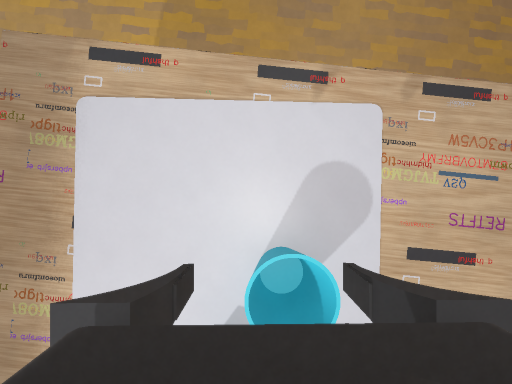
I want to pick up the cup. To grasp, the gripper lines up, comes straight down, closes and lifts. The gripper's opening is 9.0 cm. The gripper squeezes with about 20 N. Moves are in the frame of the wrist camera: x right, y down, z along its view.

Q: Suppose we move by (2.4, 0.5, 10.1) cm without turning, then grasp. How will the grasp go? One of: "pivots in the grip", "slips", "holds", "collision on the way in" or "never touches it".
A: slips

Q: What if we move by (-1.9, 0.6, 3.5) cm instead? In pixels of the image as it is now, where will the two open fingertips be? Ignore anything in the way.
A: (181, 267) and (300, 267)

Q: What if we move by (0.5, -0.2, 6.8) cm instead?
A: (220, 247) and (319, 246)
